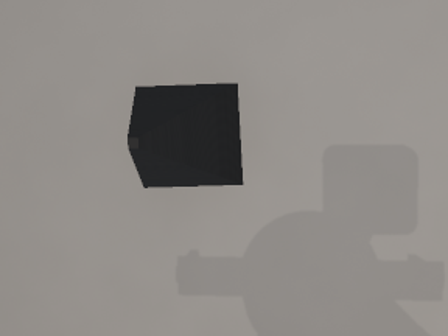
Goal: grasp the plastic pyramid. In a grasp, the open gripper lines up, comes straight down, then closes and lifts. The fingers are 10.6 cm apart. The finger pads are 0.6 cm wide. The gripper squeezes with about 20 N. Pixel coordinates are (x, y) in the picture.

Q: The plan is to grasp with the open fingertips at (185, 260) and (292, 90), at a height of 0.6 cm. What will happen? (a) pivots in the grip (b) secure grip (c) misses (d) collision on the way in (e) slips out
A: e
